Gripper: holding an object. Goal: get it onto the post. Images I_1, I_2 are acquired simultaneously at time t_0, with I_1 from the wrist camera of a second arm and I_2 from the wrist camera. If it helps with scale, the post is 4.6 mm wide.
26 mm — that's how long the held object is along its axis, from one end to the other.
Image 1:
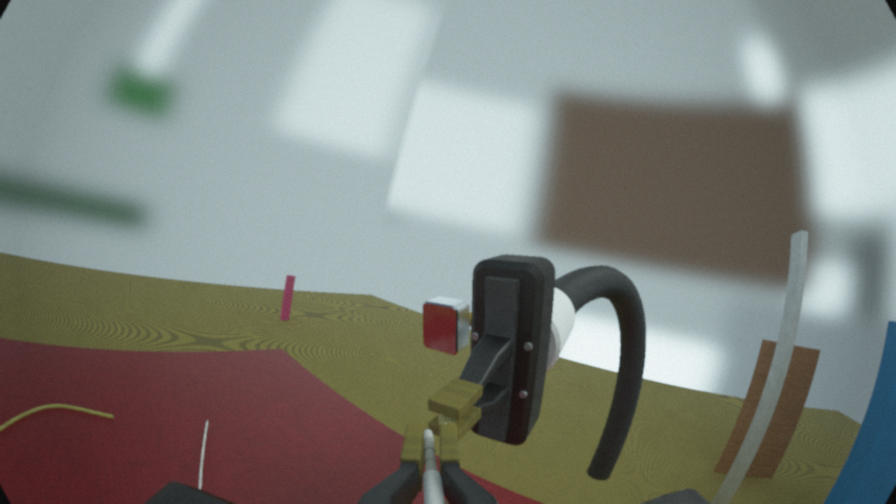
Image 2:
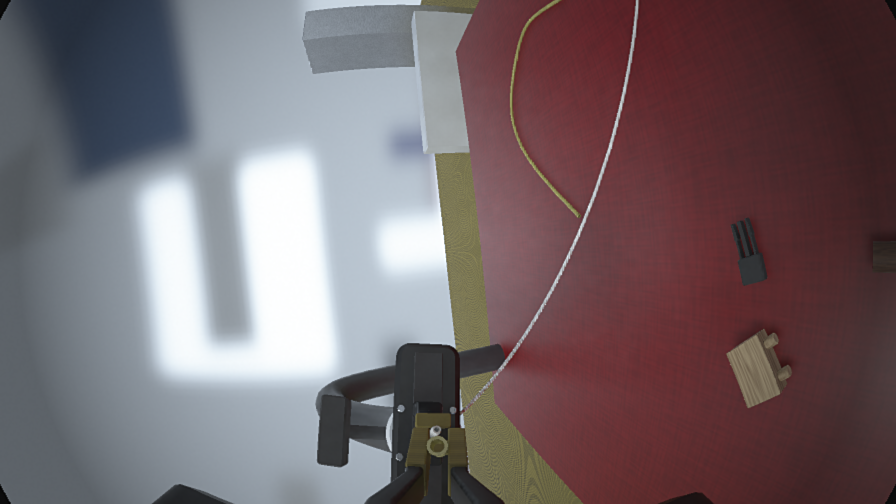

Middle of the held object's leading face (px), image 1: (448, 428)
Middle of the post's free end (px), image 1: (427, 432)
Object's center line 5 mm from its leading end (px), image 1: (446, 422)
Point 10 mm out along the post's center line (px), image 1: (426, 421)
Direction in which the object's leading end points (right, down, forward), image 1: [0.11, 0.11, -0.99]
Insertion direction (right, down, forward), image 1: [0.10, 0.00, -0.99]
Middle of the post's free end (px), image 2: (436, 429)
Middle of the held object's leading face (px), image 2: (439, 448)
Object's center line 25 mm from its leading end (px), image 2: (437, 446)
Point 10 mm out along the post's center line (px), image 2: (438, 427)
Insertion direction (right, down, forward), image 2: [-0.11, 0.61, 0.78]
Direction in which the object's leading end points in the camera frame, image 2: [0.01, 0.62, 0.78]
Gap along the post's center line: 4 mm
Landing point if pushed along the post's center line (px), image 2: (438, 449)
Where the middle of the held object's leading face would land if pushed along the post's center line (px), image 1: (449, 433)

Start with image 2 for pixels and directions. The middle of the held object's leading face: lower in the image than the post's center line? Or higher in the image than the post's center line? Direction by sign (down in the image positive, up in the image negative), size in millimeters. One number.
9

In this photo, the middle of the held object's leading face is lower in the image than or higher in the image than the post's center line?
Lower

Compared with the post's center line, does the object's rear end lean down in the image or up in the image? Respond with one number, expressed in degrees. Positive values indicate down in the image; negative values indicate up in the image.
0

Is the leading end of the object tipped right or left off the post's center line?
Right

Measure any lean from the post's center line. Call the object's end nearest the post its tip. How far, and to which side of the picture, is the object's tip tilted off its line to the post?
7° to the right

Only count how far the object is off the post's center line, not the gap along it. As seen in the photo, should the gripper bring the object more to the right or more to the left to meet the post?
It should bring it more to the left.

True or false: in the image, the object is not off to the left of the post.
True
